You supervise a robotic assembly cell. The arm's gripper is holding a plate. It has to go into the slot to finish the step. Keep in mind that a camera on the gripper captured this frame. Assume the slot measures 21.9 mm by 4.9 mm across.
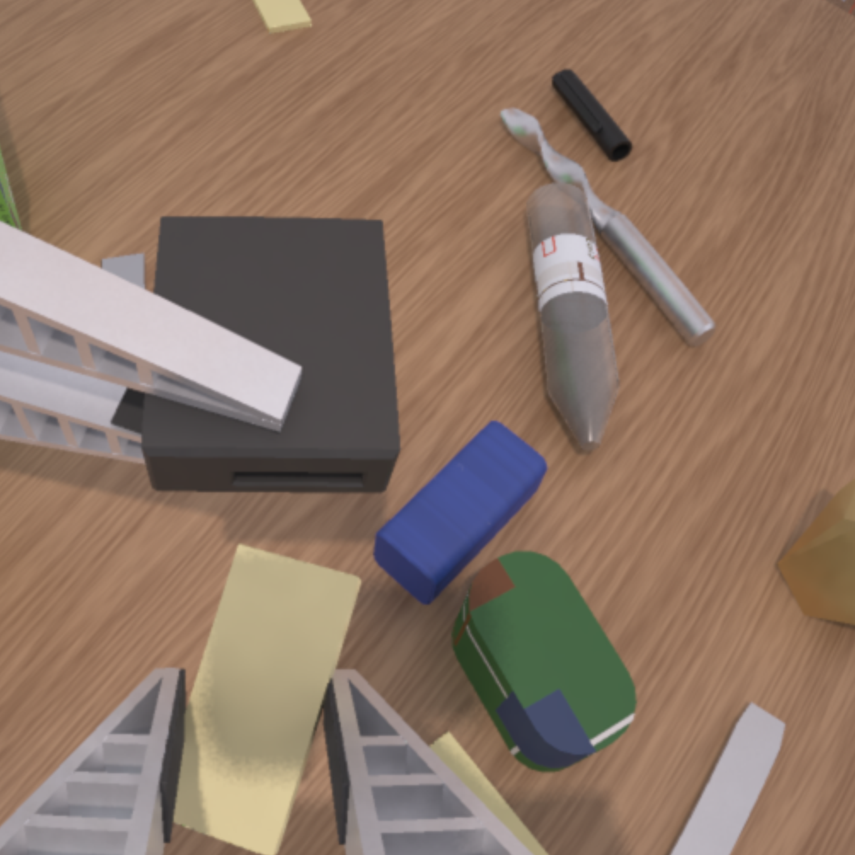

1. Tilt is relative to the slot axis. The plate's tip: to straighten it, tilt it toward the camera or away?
Away, by 11.4°.
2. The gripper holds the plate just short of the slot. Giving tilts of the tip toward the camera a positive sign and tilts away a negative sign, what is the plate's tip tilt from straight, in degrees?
+11.4°
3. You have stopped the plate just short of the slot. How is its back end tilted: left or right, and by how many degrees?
Left, 17.4°
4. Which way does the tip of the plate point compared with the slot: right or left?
Right
